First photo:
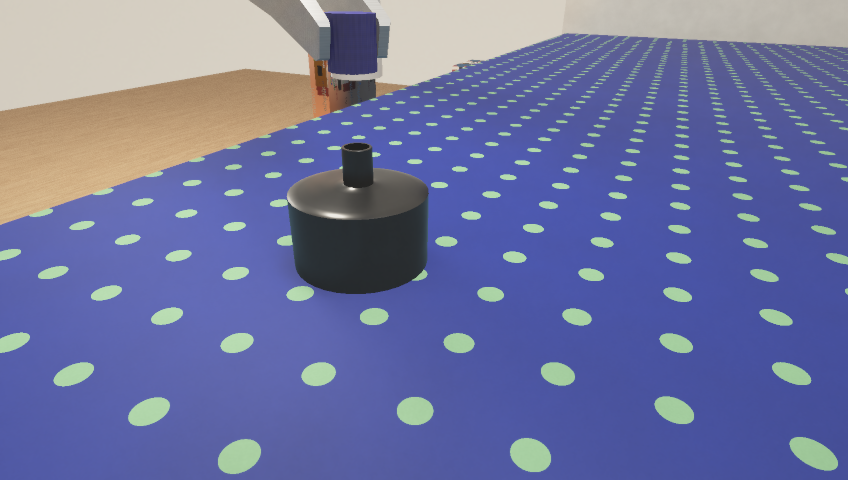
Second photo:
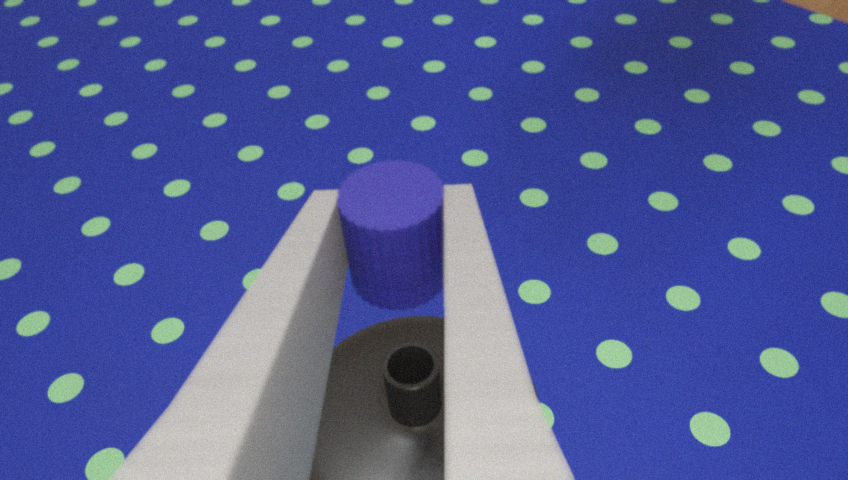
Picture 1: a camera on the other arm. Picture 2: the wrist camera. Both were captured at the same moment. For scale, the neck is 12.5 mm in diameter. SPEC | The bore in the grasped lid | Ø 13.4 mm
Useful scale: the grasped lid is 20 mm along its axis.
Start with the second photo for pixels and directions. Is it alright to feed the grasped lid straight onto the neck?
Yes. It's lined up and straight, so slide it straight on.
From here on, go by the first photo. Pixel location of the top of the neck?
(356, 146)
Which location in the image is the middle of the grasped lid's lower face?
(352, 71)
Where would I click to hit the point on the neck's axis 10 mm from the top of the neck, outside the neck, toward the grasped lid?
(355, 121)
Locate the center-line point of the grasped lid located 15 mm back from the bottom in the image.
(350, 27)
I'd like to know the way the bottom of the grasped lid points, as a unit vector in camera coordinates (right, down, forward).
[-0.02, 0.89, 0.46]
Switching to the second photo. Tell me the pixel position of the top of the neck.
(410, 364)
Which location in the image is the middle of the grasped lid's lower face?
(400, 273)
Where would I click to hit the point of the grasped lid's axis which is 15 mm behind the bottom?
(392, 214)
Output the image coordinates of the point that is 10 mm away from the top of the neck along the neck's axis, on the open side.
(407, 336)
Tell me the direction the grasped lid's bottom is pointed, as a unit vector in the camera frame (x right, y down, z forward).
[0.06, 0.71, 0.70]
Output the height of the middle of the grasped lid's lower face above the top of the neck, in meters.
0.0291 m
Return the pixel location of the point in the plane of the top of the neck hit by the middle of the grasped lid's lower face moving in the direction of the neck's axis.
(410, 364)
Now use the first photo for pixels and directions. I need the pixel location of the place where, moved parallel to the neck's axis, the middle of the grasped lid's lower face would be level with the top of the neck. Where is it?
(356, 146)
